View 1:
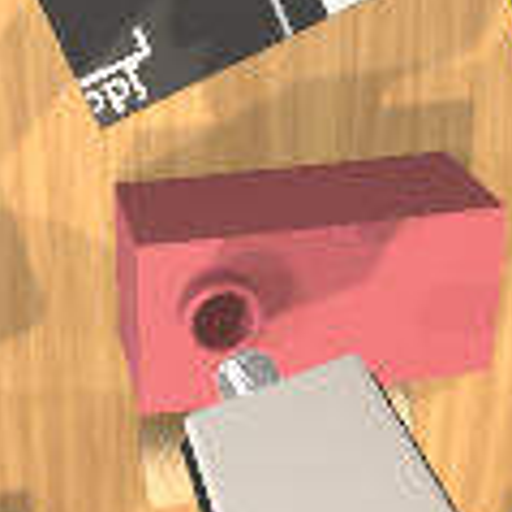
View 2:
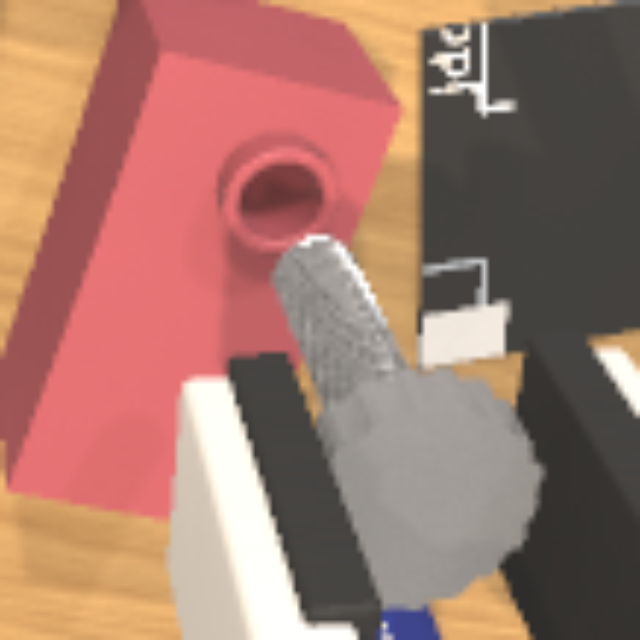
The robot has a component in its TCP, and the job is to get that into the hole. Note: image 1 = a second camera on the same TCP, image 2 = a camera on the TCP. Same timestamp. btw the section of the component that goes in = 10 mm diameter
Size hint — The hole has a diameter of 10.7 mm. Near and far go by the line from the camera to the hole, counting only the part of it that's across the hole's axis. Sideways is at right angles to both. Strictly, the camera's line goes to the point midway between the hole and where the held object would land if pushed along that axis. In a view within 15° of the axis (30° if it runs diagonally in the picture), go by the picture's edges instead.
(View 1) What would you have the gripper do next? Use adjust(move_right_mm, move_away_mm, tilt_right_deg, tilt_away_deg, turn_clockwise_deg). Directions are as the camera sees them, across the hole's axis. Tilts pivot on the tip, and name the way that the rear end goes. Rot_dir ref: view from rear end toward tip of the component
adjust(0.3, 0.0, 0, 0, 0)
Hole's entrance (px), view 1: x=224, y=323
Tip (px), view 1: x=246, y=375
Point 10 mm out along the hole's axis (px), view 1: x=237, y=351
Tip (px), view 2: x=314, y=272
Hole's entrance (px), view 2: x=282, y=204
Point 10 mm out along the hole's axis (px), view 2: x=299, y=242
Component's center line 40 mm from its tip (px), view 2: x=404, y=475
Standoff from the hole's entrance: 17.9 mm
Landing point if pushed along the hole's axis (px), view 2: x=282, y=202
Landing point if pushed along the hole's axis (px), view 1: x=222, y=324
